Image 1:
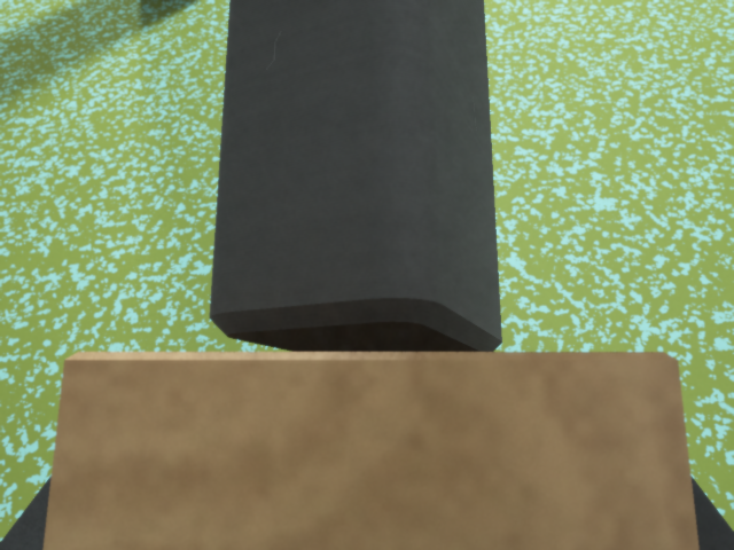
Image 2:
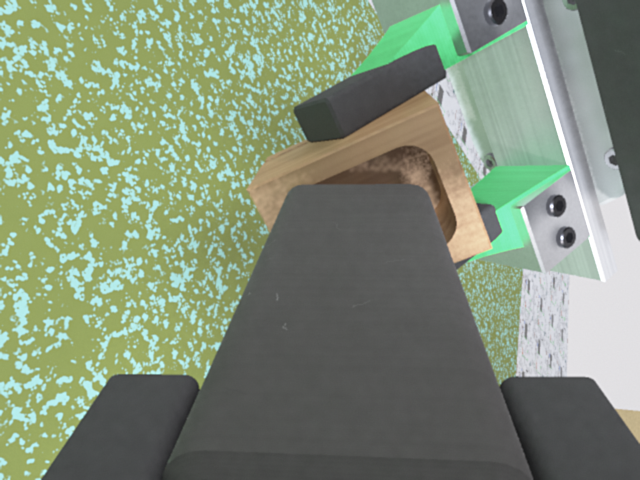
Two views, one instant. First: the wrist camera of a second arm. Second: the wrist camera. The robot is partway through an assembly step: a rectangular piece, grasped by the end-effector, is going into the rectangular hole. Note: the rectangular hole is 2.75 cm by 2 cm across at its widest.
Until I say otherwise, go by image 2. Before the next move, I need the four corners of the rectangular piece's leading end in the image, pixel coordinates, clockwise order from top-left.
(292, 189), (423, 189), (418, 267), (296, 265)
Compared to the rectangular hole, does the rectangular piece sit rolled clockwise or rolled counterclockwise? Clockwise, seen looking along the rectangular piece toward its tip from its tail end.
Clockwise
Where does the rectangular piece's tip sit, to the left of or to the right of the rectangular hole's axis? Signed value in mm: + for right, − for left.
-2.5
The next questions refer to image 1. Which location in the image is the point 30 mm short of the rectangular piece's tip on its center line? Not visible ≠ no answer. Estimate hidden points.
(373, 21)
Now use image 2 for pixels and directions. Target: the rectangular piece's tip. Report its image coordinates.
(357, 229)
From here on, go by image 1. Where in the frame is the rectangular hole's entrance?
(371, 375)
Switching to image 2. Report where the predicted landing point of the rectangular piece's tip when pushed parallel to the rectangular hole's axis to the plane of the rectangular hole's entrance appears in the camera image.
(356, 224)
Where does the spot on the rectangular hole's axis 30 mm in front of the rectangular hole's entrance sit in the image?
(378, 304)
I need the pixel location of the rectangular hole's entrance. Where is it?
(370, 220)
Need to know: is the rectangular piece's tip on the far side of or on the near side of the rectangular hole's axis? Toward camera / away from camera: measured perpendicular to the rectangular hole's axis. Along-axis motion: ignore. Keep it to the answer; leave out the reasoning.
Far side
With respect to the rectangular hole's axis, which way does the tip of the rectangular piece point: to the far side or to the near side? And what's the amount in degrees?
0°
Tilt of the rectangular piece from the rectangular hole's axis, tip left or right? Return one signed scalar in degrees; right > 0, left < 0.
1
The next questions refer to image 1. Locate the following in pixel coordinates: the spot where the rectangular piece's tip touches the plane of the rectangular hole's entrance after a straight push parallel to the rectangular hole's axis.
(374, 377)
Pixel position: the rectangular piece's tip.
(374, 347)
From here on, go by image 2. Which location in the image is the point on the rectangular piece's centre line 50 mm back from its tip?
(348, 449)
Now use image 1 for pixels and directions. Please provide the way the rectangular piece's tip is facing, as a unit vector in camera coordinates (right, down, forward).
[0.00, 0.97, -0.23]
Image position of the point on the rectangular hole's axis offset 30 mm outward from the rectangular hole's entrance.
(371, 21)
